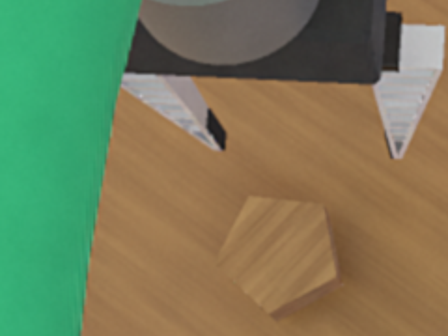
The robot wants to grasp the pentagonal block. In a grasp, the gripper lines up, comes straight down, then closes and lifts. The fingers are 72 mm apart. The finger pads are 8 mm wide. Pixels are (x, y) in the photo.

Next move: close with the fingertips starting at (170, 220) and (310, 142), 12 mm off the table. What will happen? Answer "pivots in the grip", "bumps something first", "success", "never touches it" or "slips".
never touches it
